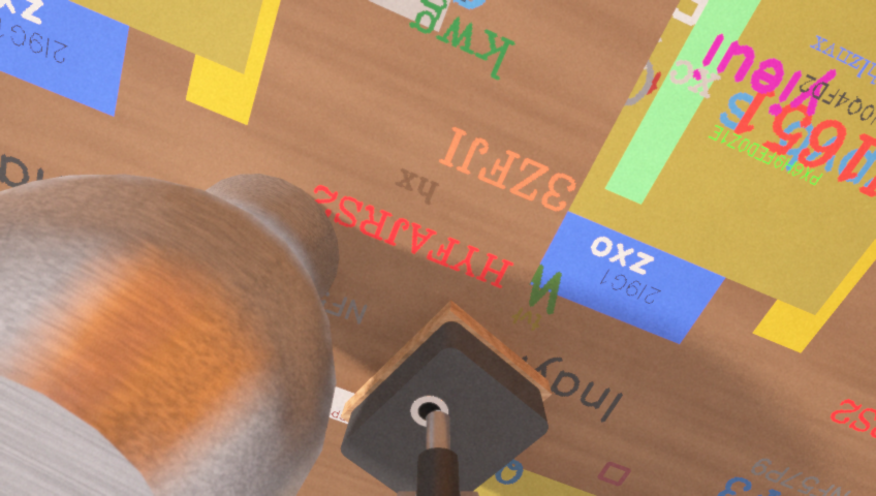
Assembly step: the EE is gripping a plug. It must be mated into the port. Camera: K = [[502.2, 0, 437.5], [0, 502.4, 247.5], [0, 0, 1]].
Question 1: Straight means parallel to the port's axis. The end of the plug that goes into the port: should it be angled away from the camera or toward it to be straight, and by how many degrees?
Away from the camera, 16°
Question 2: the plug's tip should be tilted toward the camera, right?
no
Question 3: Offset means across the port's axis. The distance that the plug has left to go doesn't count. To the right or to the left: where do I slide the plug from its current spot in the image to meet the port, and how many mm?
To the left, 2 mm
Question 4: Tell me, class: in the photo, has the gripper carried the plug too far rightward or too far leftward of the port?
It has carried it too far rightward.
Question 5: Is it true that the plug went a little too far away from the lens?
No
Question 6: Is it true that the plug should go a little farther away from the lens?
Yes
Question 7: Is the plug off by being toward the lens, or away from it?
Toward the lens, 3 mm.
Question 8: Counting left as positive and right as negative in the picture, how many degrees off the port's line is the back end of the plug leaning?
-3°
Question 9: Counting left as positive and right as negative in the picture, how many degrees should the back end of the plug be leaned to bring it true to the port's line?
3°
